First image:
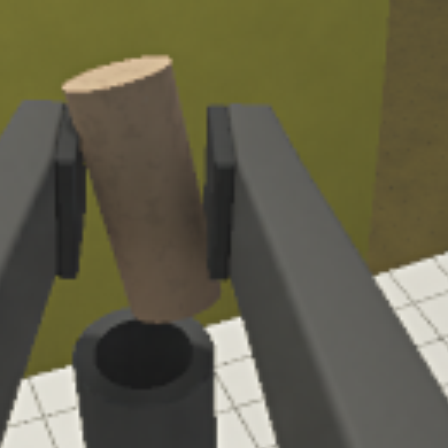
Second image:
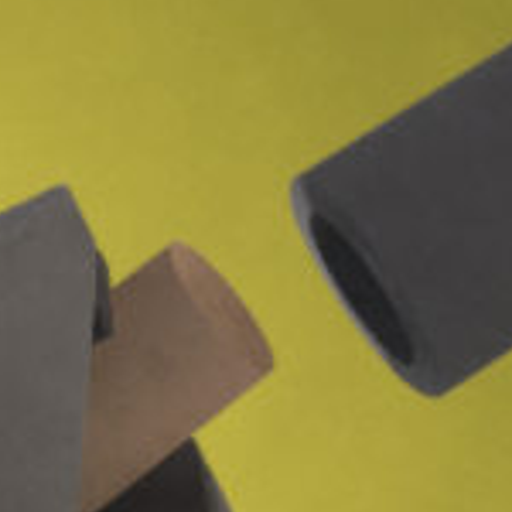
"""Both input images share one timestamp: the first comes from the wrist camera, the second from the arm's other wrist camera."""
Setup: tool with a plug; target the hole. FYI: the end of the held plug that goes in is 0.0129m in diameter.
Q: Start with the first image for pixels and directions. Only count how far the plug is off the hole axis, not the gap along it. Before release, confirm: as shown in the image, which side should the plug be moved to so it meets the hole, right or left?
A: Left
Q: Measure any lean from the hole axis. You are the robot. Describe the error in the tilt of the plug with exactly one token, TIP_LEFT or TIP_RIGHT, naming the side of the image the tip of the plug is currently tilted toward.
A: TIP_RIGHT
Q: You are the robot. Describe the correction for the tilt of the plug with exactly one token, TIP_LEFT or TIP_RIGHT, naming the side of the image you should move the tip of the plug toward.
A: TIP_LEFT
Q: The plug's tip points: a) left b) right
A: b
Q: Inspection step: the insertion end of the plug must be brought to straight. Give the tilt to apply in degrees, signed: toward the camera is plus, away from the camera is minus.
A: -19°
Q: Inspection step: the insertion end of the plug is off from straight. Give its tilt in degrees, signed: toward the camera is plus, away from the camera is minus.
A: 19°
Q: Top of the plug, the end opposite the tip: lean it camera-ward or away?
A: Camera-ward
